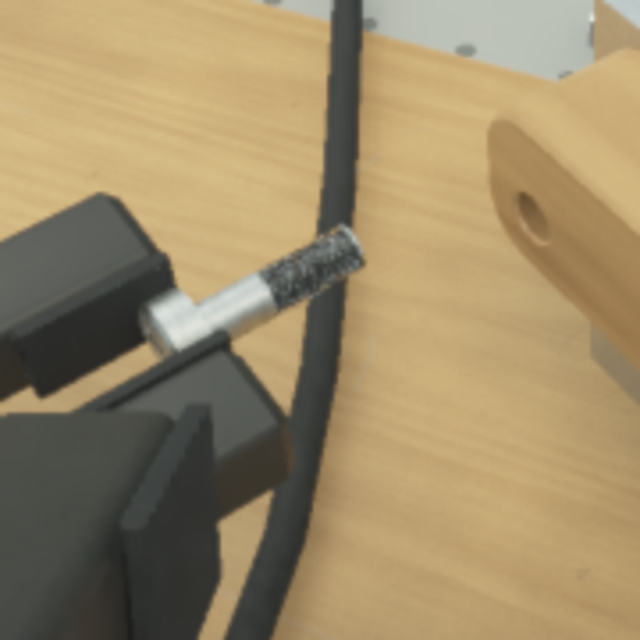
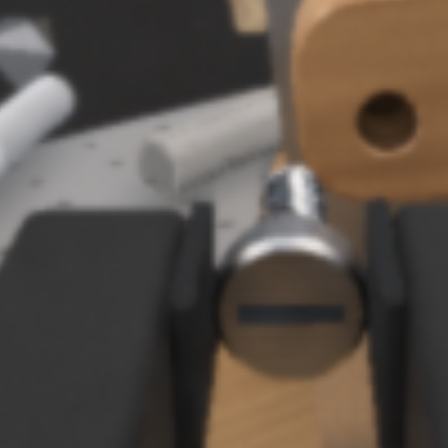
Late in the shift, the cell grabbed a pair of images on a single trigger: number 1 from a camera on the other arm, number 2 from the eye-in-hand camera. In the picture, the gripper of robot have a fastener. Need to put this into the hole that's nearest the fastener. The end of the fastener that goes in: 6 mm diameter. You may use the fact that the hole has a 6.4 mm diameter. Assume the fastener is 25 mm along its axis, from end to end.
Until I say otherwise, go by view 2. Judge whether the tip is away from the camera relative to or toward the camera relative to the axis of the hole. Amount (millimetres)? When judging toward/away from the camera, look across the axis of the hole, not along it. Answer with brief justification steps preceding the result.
View 2: tip at (293, 196), hole at (387, 123)
View 1: tip at (352, 246), hole at (531, 218)
Let g be the gap along the axis, d the offset away from view 2's camera, and s the offset to the right in view 2
s ≈ -9.4 mm
In view 2 it looks 5.1 mm out along the axis: 0.27 g + 0.95 d + 0.12 s = 5.1
In view 1 it looks 19.9 mm out along the axis: 0.91 g + 0.33 d - 0.23 s = 19.9
Solving: g = 19.1 mm, d = 1.1 mm
Answer: away, 1.1 mm
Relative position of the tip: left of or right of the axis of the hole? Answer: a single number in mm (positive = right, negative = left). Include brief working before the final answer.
Tip at (293, 196), hole at (387, 123)
Gap along the axis ≈ 18.9 mm
Pushed straight in, it lands at (297, 138)
Its miss has a component of 90.9 px left
Scale that way ≈ 9.64 px/mm
Offset = 90.9 / 9.64 = 9.4 mm
Answer: -9.4
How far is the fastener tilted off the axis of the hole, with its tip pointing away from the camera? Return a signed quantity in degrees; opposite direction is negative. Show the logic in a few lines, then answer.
If it were straight, the fastener would be seen about 19° from end-on
It's seen about 19° from end-on
Its back end leans 19 - 19 = 0°
Answer: 0
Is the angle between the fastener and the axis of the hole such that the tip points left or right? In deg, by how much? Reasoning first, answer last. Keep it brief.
Tip at (293, 196)
20 mm back along its center line: (291, 285)
If it were straight, that would be at (287, 281)
The difference has a component of 4.1 px right
At about 13.23 px/mm, that's 4.1 / 13.23 = 0.3 mm
Its back end leans asin(0.3 / 20) = 1° that way, so its tip points left
Answer: left, 1°
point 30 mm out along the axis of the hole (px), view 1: (312, 336)
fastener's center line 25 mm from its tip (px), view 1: (163, 350)
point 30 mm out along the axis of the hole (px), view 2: (404, 221)
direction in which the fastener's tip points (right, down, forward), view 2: [0.00, -0.24, 0.97]
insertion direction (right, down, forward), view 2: [0.02, -0.23, 0.97]
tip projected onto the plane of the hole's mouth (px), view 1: (485, 177)
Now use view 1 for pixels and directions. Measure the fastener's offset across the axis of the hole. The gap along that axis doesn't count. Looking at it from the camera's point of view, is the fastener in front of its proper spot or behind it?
behind
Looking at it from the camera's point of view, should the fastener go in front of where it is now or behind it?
front
